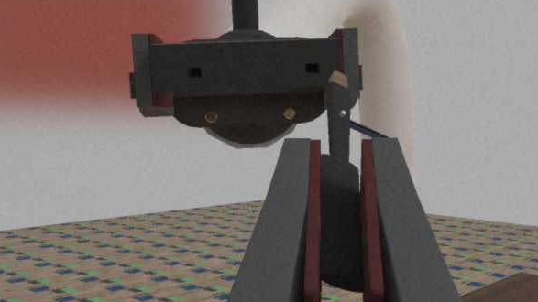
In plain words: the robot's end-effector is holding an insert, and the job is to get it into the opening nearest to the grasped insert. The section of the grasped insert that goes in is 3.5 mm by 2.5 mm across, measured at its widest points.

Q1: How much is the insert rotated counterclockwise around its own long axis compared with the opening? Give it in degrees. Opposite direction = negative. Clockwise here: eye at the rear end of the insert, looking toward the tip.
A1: -29
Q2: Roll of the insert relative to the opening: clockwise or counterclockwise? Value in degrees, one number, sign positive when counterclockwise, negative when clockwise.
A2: -29
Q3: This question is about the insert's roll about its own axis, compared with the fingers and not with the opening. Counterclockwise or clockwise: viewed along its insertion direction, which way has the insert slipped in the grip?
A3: It has slipped clockwise in the grip.
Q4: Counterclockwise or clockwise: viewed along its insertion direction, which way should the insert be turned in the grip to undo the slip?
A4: It should be turned counterclockwise in the grip.
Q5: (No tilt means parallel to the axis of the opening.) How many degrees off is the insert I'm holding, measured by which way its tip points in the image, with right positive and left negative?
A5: 5°
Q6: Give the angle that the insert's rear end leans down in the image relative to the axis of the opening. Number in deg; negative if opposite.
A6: +26
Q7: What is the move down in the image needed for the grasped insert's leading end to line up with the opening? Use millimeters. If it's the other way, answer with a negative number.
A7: +0.5
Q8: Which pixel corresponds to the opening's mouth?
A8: (312, 68)
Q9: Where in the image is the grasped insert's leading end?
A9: (338, 73)
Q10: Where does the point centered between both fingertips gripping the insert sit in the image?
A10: (340, 183)
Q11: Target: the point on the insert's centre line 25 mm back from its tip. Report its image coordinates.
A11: (339, 134)
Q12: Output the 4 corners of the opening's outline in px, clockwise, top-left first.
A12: (305, 63), (319, 63), (319, 73), (306, 73)
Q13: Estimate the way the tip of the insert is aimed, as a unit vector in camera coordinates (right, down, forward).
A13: [0.00, -0.63, 0.78]
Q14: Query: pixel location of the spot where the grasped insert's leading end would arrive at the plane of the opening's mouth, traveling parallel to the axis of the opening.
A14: (328, 66)
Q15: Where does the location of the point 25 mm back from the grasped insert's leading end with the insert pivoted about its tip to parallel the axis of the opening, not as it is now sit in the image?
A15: (350, 83)
